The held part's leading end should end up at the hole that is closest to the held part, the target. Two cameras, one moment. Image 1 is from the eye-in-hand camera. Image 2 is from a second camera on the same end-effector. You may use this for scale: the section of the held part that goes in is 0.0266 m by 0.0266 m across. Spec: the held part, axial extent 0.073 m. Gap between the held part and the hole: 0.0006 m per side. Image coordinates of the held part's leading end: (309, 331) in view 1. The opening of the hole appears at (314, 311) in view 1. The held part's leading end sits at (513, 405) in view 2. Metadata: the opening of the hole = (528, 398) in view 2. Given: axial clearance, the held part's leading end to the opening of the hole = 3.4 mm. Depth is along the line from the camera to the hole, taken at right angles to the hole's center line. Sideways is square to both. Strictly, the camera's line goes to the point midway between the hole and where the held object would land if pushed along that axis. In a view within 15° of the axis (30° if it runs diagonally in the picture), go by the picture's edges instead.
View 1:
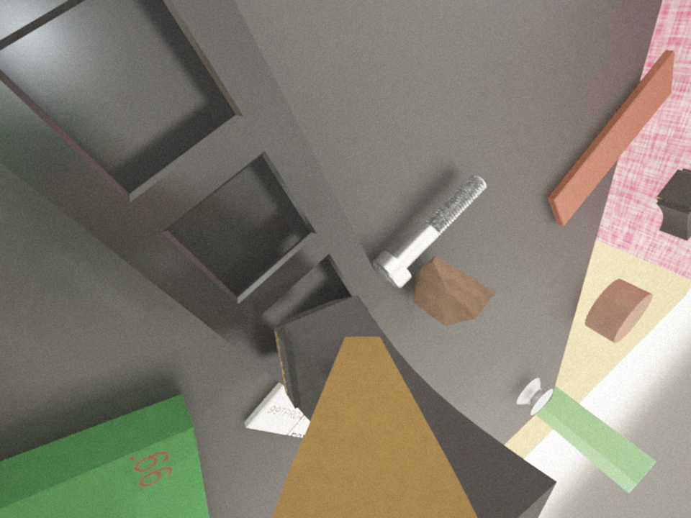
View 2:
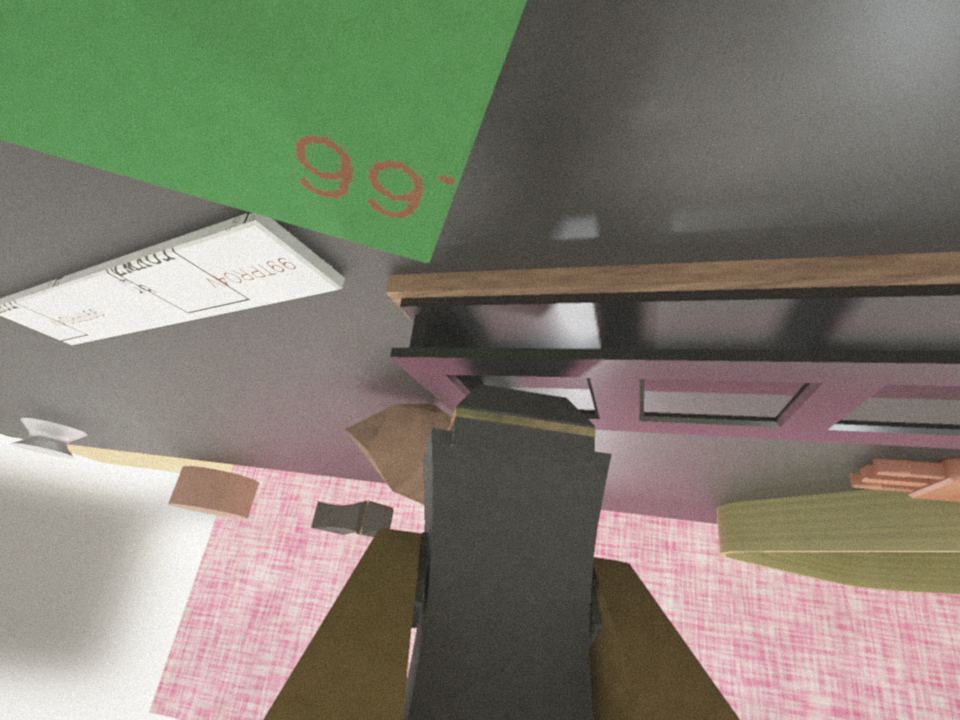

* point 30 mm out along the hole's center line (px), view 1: (373, 368)
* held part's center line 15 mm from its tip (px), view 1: (332, 361)
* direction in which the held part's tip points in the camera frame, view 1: [-0.52, -0.44, 0.73]
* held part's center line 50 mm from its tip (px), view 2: (494, 674)
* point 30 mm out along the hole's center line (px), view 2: (515, 537)
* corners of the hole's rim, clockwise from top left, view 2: (451, 376), (585, 379), (595, 418), (485, 413)
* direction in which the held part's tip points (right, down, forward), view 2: [0.09, -0.90, 0.43]
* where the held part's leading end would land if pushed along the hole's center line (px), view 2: (514, 390)
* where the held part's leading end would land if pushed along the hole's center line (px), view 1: (304, 326)
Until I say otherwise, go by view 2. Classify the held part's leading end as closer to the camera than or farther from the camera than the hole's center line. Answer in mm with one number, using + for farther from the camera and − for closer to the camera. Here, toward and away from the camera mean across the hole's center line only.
-5
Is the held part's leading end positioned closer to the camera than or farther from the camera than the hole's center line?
closer
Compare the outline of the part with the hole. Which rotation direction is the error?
Clockwise
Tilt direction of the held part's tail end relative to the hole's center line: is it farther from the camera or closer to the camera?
closer
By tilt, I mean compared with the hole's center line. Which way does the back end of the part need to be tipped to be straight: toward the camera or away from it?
The back end needs to be tipped away from the camera.
